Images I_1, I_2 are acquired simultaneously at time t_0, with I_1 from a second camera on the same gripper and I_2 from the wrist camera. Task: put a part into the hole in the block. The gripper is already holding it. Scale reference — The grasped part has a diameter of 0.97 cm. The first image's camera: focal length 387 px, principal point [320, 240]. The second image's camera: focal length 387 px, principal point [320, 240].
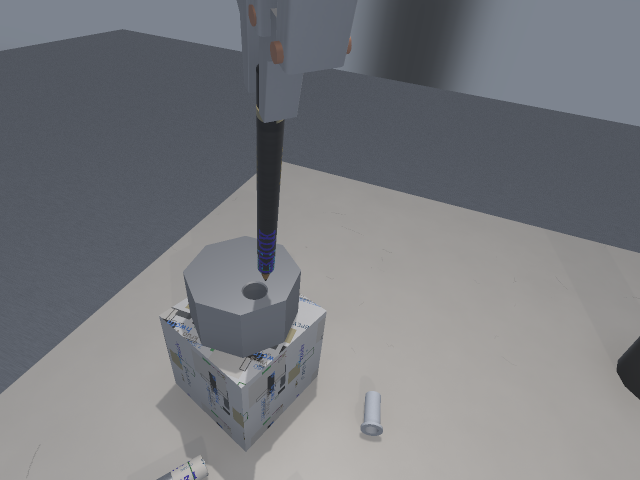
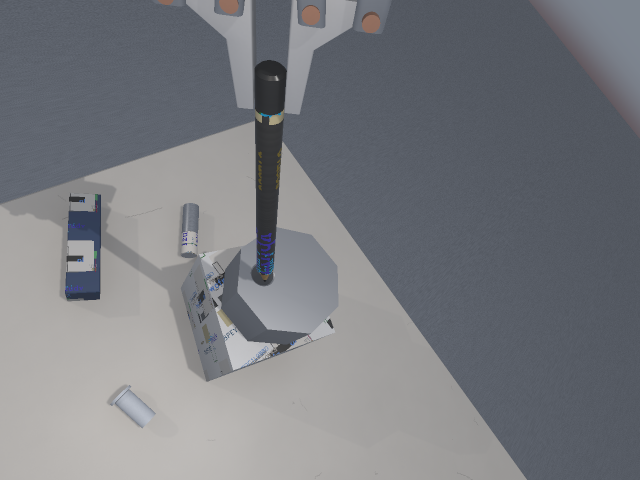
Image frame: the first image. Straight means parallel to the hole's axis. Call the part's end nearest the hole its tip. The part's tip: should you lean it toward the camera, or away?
toward
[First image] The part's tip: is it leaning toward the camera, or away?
away
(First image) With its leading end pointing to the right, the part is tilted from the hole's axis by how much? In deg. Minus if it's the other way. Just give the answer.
0
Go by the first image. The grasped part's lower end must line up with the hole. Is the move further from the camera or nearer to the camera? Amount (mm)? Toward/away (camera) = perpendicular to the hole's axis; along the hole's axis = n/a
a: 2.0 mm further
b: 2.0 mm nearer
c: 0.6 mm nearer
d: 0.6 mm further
b
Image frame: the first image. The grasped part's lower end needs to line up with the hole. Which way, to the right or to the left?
Left
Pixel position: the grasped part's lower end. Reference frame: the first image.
[265, 280]
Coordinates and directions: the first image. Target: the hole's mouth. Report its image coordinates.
[254, 290]
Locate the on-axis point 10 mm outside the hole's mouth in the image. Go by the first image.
[254, 278]
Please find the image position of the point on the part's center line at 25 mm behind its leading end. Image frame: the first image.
[266, 260]
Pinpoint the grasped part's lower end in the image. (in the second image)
[264, 281]
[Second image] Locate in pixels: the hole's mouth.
[263, 274]
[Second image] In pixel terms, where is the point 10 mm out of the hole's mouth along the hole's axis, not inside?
[268, 268]
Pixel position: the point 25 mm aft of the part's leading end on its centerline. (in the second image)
[265, 261]
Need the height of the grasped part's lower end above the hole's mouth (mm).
6.2
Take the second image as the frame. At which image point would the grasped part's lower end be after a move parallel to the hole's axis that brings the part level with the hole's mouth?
[261, 284]
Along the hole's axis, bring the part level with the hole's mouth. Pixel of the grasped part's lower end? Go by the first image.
[265, 287]
